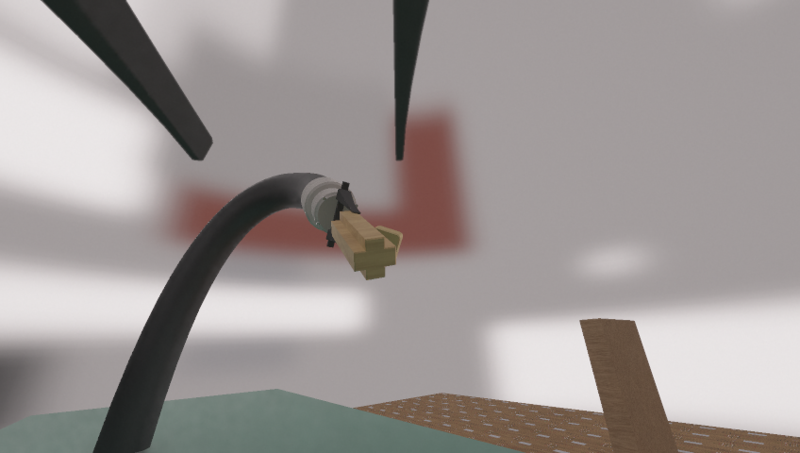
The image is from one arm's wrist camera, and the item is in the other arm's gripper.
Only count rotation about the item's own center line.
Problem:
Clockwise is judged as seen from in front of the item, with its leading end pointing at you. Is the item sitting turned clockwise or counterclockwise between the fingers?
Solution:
counterclockwise
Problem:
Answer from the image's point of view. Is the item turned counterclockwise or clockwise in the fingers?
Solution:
counterclockwise
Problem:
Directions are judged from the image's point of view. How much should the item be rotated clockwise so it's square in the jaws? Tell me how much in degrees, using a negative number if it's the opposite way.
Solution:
+17.1
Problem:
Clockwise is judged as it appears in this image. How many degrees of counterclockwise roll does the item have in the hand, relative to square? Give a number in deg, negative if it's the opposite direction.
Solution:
+17.1
